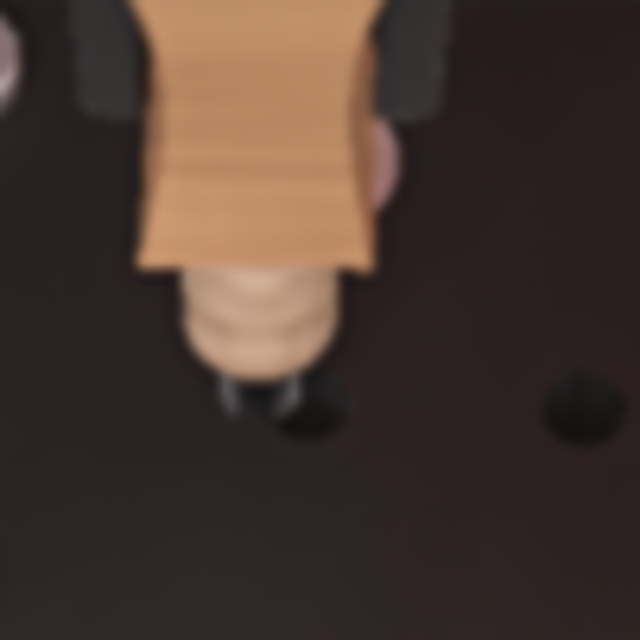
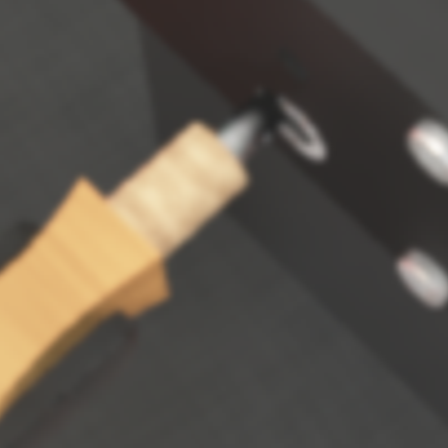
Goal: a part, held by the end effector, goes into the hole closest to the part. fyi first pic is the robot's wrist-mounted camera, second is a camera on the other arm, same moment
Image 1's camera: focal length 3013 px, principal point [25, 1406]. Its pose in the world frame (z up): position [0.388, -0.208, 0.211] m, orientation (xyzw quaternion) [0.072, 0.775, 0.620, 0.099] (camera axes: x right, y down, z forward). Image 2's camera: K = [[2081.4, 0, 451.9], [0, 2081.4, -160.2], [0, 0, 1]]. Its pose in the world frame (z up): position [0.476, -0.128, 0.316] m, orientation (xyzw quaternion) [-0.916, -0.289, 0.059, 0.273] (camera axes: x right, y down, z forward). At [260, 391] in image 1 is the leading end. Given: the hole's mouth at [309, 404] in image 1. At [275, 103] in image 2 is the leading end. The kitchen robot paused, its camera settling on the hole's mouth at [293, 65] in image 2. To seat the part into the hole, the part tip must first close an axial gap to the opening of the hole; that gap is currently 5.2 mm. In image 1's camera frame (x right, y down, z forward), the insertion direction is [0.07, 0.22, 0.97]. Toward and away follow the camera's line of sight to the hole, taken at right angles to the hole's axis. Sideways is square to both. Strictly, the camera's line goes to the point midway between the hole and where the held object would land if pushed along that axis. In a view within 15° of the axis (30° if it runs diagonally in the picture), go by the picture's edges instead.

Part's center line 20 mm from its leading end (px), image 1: [260, 174]
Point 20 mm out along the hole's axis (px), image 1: [315, 194]
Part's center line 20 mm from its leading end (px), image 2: [130, 233]
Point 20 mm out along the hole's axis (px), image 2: [152, 190]
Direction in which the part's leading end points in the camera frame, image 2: [0.69, -0.59, 0.42]
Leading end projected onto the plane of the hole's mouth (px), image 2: [311, 71]
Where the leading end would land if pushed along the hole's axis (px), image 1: [260, 440]
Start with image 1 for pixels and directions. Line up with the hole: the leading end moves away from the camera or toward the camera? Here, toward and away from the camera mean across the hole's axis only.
Away
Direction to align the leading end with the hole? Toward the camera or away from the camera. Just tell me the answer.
Away
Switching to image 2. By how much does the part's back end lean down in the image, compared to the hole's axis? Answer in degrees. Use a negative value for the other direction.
0
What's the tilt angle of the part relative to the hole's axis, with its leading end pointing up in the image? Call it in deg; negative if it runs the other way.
0
